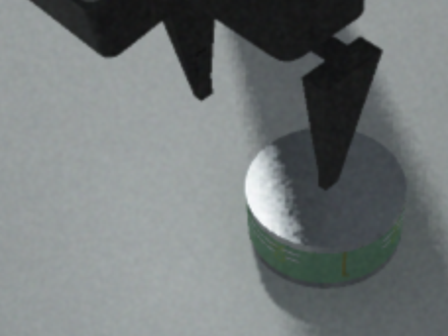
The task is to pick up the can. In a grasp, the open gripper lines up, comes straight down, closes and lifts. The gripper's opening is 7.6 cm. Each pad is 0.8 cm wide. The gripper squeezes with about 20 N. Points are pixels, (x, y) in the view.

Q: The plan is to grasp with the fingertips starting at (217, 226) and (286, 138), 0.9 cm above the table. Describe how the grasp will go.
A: A finger catches its edge, and pushes it aside.
